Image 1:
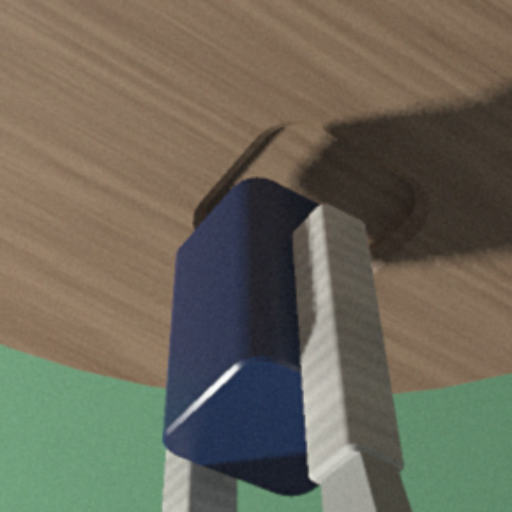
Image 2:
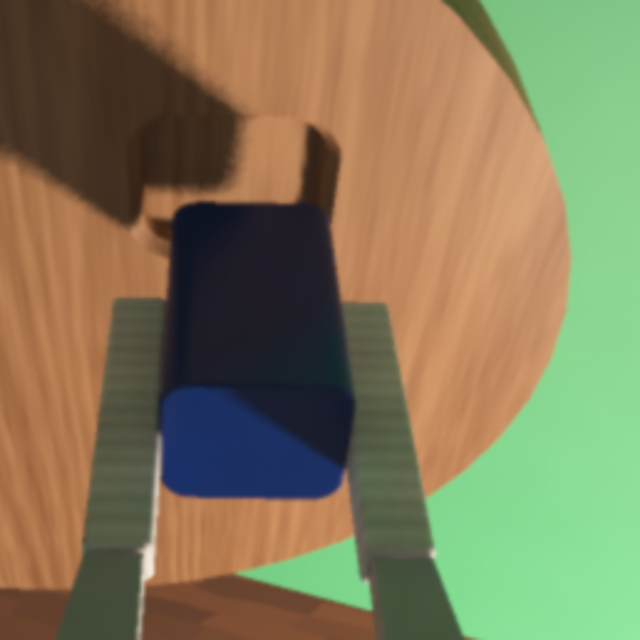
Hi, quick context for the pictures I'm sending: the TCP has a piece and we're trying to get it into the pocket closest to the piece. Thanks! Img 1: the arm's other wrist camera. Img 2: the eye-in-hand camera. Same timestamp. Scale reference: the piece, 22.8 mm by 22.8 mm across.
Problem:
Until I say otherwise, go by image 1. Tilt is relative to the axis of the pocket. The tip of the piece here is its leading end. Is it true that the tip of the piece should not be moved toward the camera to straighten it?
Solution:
Yes
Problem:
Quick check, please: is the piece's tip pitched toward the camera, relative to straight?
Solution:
Yes
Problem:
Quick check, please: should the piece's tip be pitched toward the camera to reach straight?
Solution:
No
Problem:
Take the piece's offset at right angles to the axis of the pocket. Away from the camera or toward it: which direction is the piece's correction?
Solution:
Away from the camera.
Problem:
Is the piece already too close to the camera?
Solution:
Yes
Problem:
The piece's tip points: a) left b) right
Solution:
a
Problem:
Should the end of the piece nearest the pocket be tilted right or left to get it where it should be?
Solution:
right
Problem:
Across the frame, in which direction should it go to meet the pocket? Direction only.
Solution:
right
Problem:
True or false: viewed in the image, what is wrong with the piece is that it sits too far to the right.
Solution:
False
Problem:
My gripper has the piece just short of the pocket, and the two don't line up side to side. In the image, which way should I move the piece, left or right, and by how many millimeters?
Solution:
Right, 6.1 mm
